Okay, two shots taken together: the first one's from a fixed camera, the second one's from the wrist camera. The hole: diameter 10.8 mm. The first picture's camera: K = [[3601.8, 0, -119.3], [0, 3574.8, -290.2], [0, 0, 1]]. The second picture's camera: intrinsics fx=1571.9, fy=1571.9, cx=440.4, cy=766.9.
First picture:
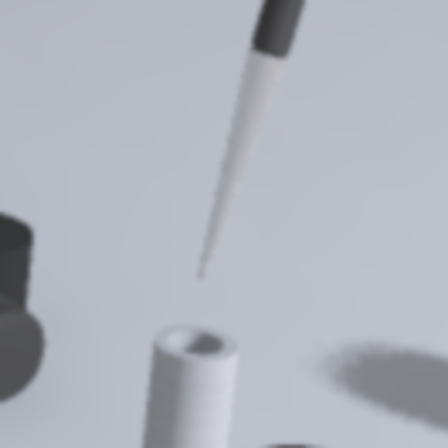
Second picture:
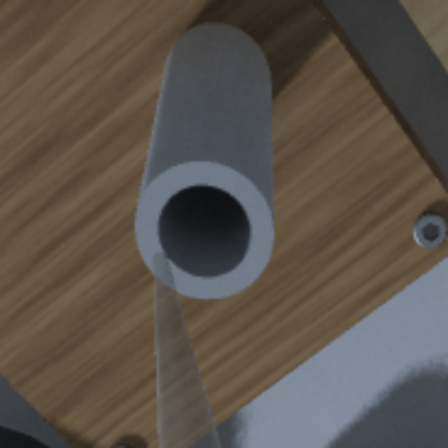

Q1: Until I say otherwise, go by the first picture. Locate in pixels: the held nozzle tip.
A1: [200, 276]
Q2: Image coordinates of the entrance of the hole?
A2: [196, 342]
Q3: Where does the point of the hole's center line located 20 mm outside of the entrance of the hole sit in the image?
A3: [207, 245]
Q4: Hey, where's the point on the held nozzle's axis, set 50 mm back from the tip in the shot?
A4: [277, 24]
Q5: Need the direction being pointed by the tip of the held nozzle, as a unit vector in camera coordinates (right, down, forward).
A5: [-0.28, 0.96, 0.06]
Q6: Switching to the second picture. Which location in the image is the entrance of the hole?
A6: [204, 232]
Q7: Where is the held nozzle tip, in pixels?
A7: [160, 258]
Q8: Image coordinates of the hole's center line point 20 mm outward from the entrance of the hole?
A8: [199, 294]
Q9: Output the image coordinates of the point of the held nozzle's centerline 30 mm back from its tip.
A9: [187, 436]
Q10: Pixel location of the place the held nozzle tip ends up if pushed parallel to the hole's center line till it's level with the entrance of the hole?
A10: [167, 211]
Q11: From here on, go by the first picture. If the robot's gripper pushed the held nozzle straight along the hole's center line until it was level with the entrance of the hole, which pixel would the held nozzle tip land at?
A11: [192, 352]
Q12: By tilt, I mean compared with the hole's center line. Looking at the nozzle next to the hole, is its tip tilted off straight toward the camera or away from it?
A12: Its tip is tilted off toward the camera.
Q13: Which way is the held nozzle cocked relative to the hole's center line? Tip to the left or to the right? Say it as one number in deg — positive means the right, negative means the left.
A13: -10
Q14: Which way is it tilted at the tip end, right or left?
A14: left
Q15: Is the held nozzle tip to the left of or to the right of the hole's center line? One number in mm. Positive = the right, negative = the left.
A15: -0.5
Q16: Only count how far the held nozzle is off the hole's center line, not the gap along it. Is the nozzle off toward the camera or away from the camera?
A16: toward the camera
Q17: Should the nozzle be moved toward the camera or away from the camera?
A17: away from the camera
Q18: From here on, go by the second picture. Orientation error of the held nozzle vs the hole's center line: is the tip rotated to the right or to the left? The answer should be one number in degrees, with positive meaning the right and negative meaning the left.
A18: -9
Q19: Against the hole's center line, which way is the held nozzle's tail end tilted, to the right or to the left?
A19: Right
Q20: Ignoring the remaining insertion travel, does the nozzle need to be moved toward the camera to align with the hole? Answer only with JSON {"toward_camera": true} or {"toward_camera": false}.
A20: {"toward_camera": false}
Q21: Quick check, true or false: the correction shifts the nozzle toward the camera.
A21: False
